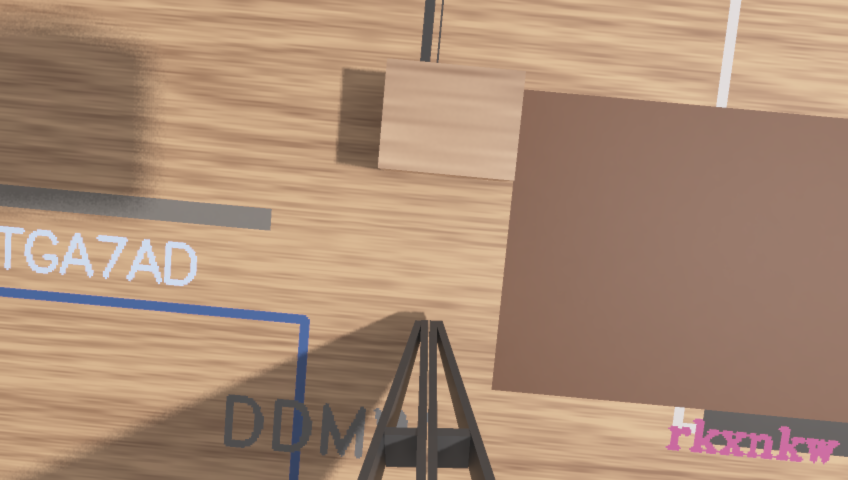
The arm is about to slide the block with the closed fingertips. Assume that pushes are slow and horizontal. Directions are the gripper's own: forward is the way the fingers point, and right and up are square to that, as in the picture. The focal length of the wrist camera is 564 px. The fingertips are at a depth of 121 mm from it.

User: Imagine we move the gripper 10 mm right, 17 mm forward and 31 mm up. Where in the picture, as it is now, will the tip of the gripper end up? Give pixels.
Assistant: [476, 164]

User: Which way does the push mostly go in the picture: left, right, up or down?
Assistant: up

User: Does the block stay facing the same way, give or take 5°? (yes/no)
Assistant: no
